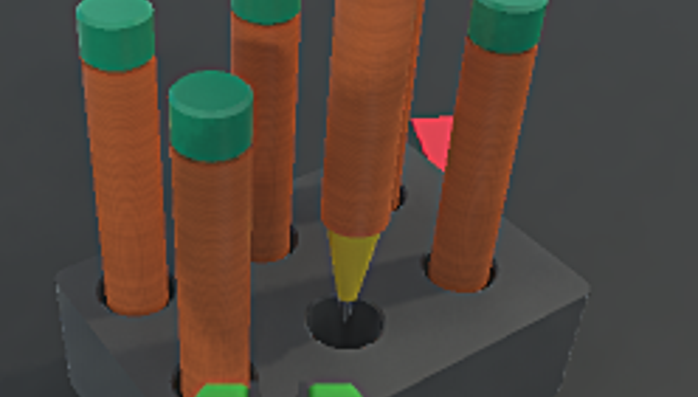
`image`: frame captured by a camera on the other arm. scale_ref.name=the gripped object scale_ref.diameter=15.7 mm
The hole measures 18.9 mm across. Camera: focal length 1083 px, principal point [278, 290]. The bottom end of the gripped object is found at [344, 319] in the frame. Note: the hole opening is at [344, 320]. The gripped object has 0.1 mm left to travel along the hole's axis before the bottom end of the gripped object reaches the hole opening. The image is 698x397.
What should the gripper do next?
It's lined up and straight, so slide it straight in.
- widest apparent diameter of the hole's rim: 76 px
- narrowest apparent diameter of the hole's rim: 53 px
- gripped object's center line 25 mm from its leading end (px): [352, 241]
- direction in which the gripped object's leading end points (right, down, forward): [-0.03, 0.74, 0.67]
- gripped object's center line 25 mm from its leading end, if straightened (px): [352, 241]
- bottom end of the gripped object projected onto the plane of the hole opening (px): [344, 320]
